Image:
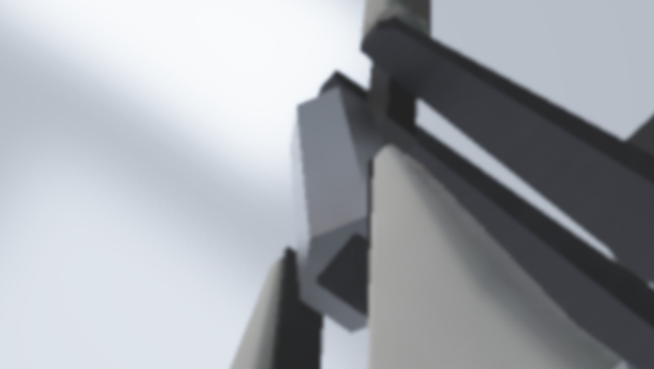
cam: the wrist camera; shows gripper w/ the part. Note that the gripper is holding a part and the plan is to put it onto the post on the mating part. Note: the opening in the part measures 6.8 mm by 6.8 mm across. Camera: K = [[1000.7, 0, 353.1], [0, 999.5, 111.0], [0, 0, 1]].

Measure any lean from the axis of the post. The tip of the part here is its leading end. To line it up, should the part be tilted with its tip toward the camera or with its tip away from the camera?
Tilt it 11.2° with its tip toward the camera.
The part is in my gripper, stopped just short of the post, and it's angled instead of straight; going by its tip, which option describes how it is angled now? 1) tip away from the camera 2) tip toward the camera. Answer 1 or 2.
1
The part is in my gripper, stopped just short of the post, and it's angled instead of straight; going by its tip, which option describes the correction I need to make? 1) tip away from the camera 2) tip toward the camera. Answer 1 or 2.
2
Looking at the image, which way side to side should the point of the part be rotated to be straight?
Right
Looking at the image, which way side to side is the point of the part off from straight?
Left
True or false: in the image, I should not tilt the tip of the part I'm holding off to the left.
True
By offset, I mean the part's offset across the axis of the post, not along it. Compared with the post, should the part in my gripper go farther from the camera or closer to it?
It should go farther from the camera.
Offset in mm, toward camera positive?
4.4 mm
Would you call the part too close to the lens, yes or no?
Yes
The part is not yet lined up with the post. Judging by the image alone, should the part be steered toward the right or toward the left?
Toward the right
